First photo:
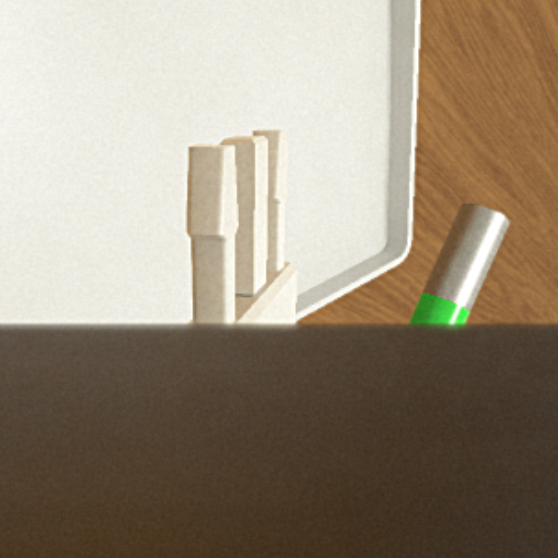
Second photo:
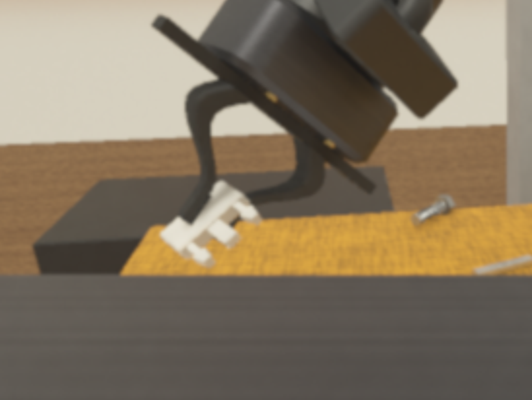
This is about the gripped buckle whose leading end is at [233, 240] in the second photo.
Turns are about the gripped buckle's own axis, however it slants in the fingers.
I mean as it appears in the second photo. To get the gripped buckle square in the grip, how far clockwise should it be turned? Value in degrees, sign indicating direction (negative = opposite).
-15
